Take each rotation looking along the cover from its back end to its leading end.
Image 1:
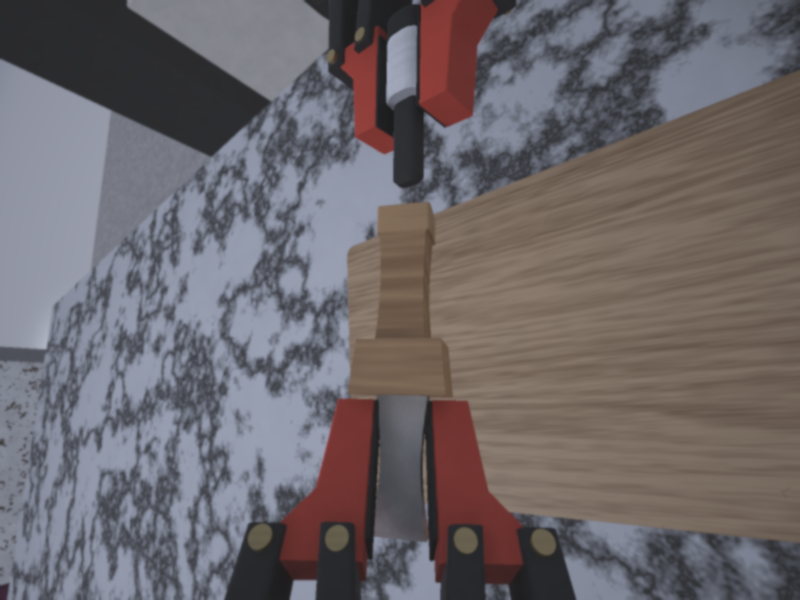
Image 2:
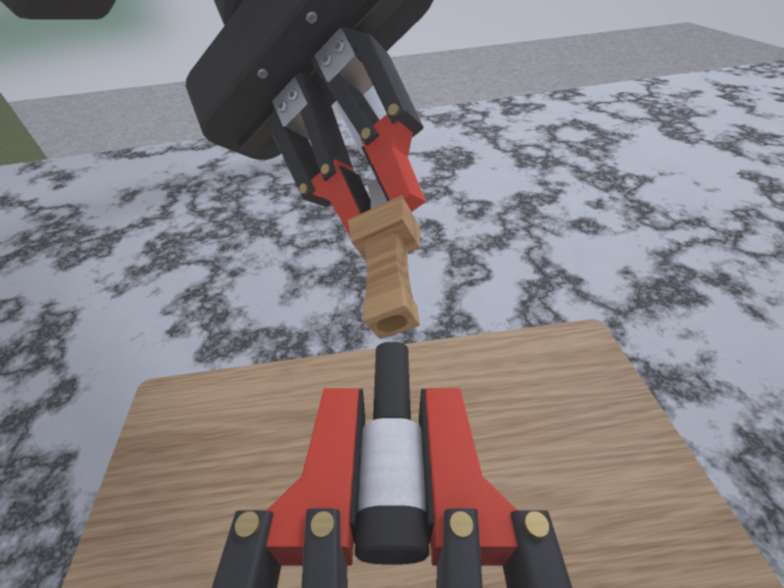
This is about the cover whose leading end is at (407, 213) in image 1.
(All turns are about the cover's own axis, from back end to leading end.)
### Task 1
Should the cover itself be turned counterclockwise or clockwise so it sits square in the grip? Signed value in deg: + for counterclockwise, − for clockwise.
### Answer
-13
